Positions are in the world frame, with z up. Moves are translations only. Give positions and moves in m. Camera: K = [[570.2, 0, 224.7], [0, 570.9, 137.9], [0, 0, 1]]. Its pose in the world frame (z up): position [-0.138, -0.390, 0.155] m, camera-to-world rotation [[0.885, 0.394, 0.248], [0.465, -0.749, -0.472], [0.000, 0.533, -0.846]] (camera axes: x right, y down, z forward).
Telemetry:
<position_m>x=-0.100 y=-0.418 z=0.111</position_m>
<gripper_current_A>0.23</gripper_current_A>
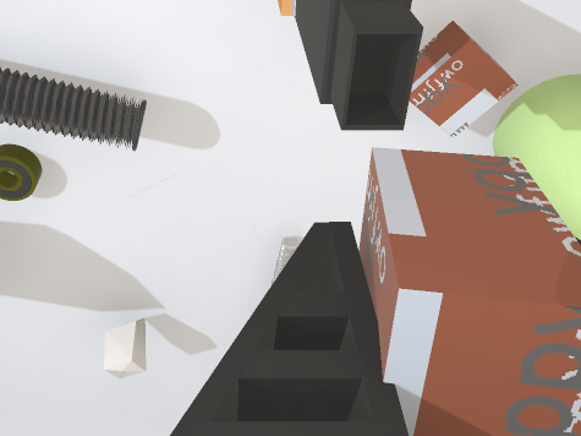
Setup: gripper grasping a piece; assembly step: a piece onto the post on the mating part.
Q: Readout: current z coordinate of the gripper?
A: 0.111 m
